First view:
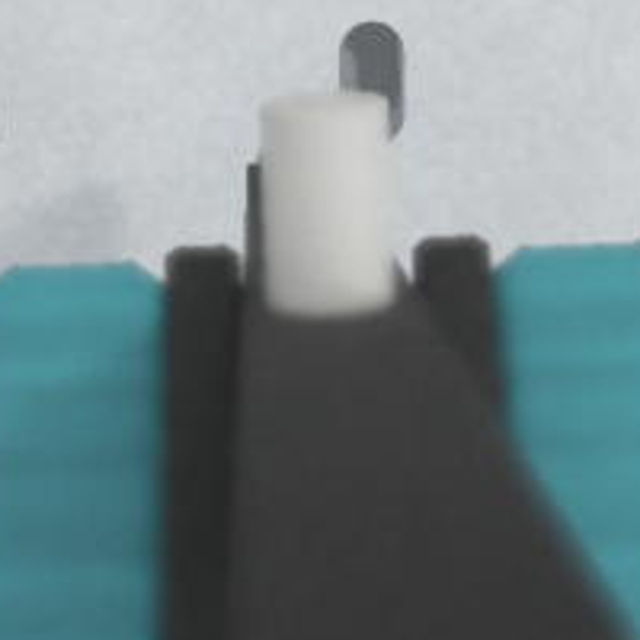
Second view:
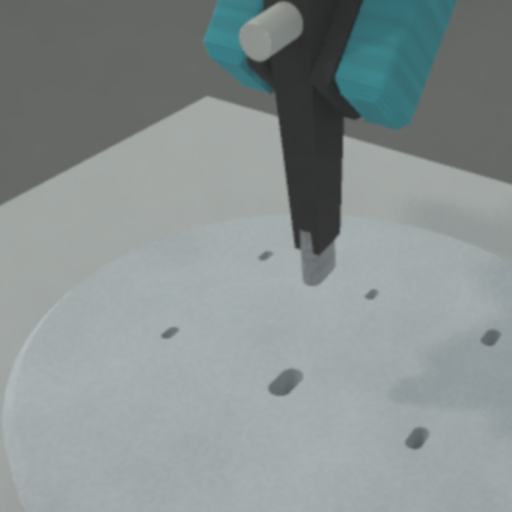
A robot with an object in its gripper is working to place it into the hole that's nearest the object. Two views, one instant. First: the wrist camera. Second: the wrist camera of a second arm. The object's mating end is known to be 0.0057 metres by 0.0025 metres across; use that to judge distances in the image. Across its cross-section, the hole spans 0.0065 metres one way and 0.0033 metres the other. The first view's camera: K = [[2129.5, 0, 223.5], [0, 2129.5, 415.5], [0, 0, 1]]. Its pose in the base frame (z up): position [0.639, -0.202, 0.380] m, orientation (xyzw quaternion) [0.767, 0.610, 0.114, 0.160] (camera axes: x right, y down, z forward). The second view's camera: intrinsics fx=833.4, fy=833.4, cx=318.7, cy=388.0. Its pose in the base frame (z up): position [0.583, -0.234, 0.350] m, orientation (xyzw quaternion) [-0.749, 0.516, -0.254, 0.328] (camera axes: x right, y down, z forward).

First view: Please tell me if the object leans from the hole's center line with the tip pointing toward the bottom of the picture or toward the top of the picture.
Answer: down
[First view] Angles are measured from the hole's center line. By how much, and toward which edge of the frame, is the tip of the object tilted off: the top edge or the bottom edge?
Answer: 5° toward the bottom edge
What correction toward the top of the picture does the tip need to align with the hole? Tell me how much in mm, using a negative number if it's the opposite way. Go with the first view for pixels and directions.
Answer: 0
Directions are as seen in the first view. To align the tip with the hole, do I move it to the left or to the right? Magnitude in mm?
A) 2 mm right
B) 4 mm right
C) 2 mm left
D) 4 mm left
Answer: B
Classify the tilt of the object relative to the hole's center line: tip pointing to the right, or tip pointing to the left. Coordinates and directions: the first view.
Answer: left
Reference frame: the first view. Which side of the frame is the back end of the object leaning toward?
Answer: Right
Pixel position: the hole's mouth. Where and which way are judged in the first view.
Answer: [371, 84]
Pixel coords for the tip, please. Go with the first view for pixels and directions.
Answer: [286, 199]
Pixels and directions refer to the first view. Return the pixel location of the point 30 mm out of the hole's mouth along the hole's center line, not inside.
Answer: [406, 277]
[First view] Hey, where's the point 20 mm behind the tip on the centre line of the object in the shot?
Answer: [312, 321]
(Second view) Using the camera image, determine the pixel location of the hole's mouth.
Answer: [286, 382]
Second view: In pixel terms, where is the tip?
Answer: [319, 273]
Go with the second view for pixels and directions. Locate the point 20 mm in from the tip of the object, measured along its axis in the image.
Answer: [312, 119]
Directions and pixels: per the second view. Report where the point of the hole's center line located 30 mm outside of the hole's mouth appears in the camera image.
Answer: [290, 186]
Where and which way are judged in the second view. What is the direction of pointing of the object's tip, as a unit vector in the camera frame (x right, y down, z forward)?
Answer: [0.04, 0.72, 0.70]
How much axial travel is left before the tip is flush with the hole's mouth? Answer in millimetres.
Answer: 20 mm
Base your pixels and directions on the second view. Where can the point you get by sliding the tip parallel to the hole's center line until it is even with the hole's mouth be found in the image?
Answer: [313, 394]
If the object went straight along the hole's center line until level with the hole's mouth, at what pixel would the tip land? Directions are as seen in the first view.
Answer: [284, 86]
